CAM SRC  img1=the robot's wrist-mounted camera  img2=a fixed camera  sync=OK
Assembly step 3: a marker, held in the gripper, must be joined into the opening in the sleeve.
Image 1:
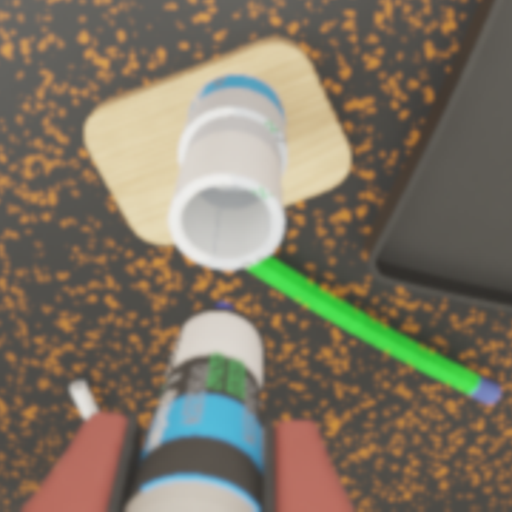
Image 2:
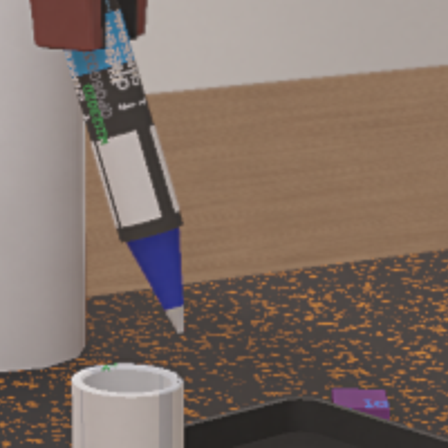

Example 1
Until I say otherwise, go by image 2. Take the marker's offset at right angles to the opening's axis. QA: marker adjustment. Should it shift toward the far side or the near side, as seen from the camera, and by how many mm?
Far side, 7 mm
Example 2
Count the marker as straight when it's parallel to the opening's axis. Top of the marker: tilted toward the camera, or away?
Away
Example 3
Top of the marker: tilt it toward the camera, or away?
Toward
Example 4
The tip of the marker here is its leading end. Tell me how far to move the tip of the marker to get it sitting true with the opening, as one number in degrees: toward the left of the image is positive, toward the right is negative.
16°
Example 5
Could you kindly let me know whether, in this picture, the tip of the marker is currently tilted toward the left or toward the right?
The tip is tilted toward the right.
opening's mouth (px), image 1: (226, 224)
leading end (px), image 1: (224, 304)
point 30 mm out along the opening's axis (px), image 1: (219, 292)
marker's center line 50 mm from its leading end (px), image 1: (213, 389)
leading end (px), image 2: (181, 332)
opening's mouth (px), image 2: (127, 379)
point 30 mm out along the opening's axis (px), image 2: (126, 264)
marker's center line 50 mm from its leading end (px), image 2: (125, 141)
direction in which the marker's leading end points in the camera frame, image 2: [0.27, 0.96, -0.12]
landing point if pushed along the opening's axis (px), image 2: (181, 387)
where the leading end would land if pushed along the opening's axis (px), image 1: (227, 272)
